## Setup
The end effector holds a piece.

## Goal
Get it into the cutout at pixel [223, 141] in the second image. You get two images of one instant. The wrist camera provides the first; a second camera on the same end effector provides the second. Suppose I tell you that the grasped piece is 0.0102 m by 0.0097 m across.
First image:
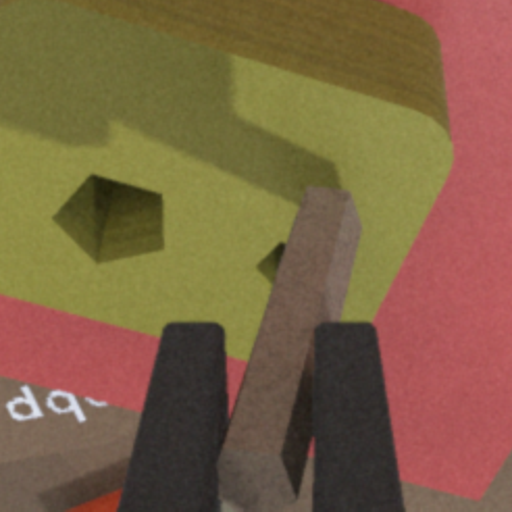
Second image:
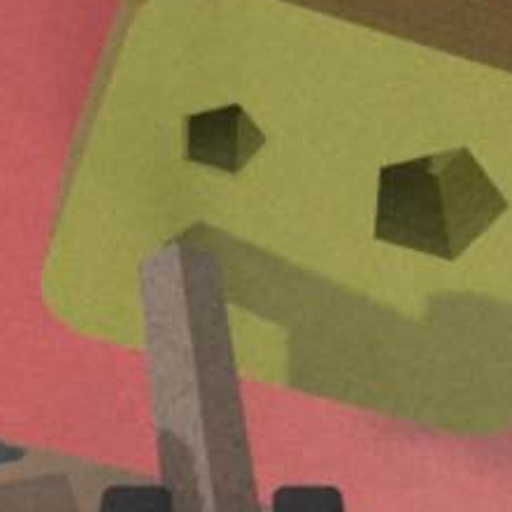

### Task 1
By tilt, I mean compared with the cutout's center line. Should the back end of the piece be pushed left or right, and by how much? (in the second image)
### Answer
Left, 9°
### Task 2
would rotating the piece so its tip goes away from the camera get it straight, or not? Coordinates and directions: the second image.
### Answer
yes
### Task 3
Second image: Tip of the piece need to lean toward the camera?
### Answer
No
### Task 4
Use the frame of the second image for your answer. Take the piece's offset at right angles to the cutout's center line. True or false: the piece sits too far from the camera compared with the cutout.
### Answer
True
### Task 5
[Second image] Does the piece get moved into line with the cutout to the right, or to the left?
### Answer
right
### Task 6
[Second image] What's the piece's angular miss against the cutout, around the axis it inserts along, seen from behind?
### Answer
20 degrees counterclockwise
